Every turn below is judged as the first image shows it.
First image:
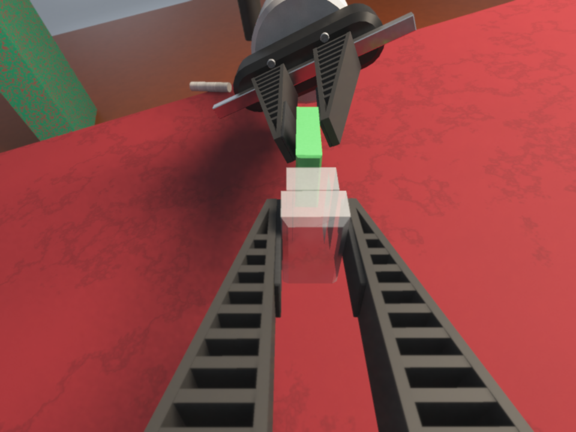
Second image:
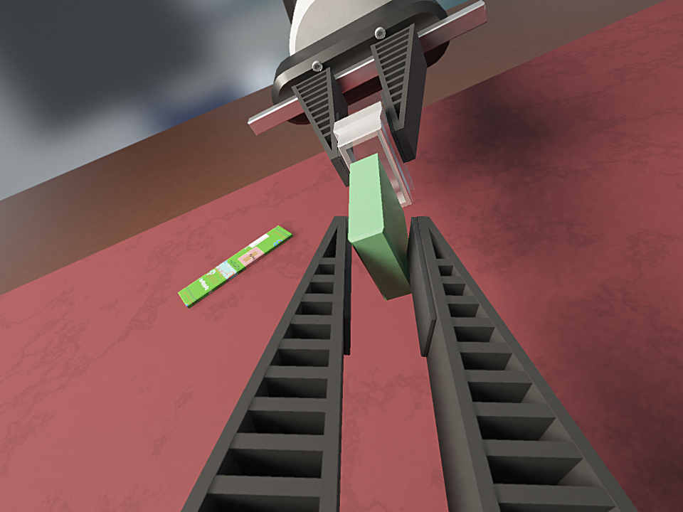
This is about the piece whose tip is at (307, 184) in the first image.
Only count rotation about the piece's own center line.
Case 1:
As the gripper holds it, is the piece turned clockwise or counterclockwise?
Clockwise
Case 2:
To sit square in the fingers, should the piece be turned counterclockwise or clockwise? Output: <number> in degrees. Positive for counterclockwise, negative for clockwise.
25
